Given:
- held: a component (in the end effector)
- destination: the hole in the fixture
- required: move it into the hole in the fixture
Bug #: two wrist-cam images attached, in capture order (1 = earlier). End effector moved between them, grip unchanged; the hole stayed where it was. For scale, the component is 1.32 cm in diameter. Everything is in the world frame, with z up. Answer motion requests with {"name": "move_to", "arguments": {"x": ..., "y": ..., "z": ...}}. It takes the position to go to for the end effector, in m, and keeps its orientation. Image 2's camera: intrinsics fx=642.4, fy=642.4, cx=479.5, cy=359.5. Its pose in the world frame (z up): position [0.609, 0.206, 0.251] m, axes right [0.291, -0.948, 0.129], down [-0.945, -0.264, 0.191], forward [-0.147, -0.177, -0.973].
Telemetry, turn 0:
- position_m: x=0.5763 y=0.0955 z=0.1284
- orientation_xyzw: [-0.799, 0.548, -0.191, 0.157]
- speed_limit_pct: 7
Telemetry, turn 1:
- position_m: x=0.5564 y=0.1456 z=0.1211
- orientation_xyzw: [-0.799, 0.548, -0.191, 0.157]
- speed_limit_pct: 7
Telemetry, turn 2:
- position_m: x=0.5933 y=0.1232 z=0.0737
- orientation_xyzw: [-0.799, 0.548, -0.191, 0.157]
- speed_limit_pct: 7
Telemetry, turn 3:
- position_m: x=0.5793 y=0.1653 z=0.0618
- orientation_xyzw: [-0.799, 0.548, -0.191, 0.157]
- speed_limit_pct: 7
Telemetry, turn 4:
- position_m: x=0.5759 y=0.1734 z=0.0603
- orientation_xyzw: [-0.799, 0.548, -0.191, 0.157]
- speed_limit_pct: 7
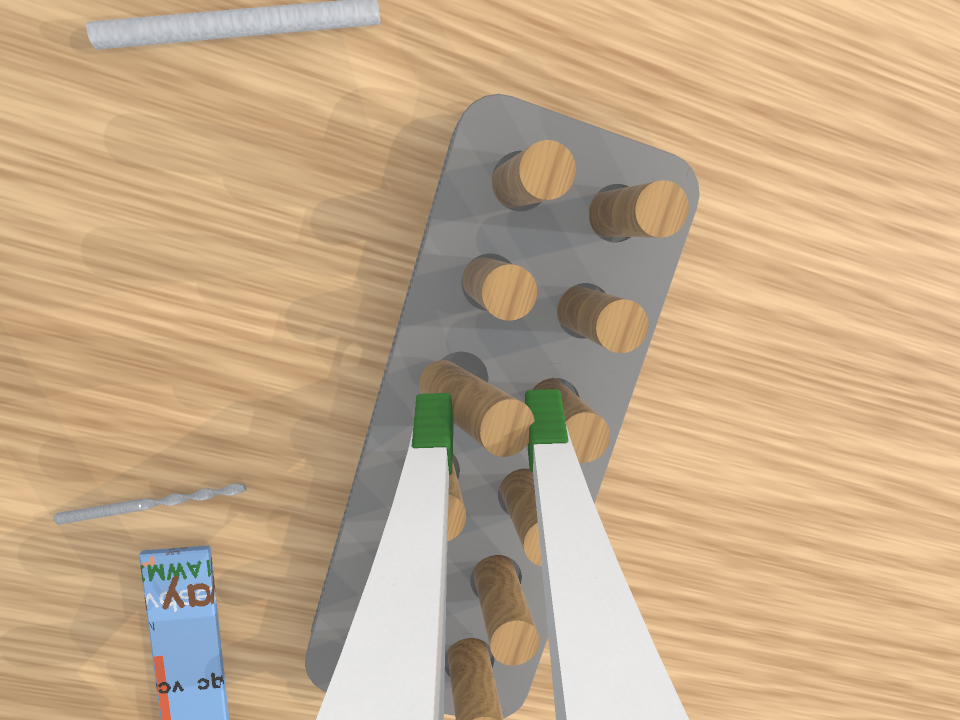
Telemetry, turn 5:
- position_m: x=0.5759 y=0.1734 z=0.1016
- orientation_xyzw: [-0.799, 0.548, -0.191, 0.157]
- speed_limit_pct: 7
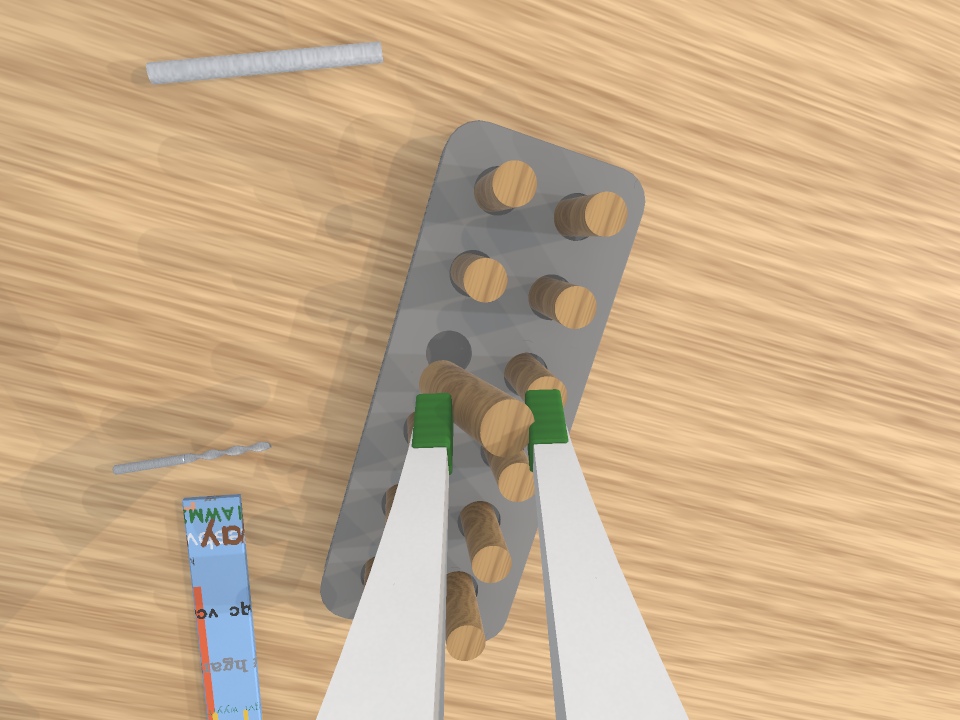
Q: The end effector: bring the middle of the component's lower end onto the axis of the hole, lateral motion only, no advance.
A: {"name": "move_to", "arguments": {"x": 0.5778, "y": 0.1678, "z": 0.1016}}
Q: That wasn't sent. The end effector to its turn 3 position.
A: {"name": "move_to", "arguments": {"x": 0.5793, "y": 0.1653, "z": 0.0618}}
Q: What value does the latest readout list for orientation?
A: [-0.799, 0.548, -0.191, 0.157]
